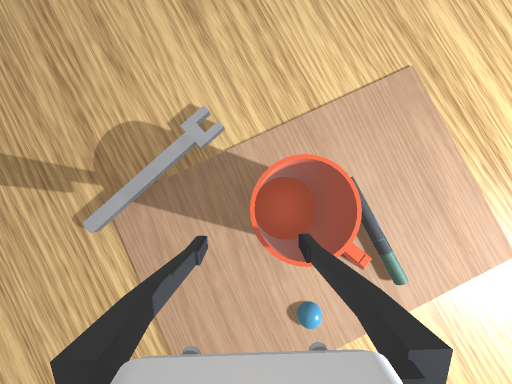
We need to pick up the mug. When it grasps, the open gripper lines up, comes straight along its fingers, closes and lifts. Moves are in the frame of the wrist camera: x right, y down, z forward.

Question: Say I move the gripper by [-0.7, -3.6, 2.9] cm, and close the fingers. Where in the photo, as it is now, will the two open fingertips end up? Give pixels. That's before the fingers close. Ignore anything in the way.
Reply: [207, 195] and [283, 193]

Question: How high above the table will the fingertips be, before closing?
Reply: 7.1 cm

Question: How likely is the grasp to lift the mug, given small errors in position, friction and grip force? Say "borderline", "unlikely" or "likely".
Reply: likely

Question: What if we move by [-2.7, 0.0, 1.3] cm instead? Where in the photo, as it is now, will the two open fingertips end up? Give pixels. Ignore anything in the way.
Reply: [180, 238] and [263, 236]

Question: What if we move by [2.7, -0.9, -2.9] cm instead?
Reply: [238, 238] and [349, 236]

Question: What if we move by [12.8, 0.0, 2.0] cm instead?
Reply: [358, 236] and [438, 234]

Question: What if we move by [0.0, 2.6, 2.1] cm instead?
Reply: [213, 265] and [293, 263]

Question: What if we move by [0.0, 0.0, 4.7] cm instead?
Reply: [219, 230] and [288, 228]

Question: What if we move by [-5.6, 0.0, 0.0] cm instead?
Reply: [136, 242] and [227, 240]

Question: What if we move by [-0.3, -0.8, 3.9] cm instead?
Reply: [214, 224] and [287, 222]
